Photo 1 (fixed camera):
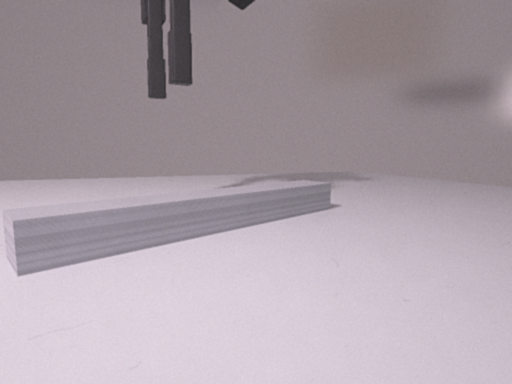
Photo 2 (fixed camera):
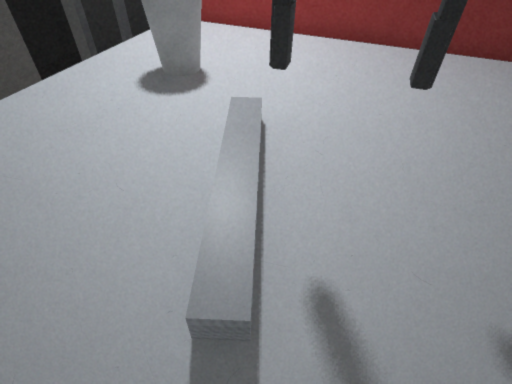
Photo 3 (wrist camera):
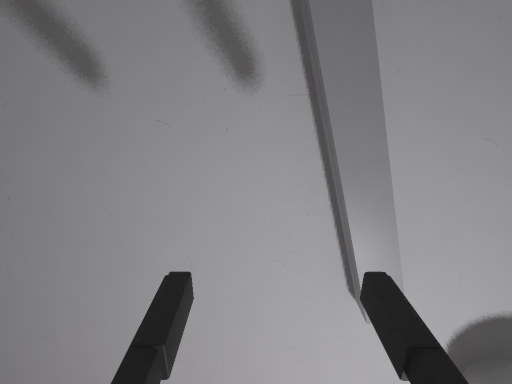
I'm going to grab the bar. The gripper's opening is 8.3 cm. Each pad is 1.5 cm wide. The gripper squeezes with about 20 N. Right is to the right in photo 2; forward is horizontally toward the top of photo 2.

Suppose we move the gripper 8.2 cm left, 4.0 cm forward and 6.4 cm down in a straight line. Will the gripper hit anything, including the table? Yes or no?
No
